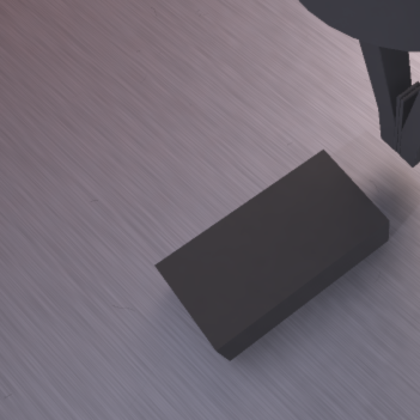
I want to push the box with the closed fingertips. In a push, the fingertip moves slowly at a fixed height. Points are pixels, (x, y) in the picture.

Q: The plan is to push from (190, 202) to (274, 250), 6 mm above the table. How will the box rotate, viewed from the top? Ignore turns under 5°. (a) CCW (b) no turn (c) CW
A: b
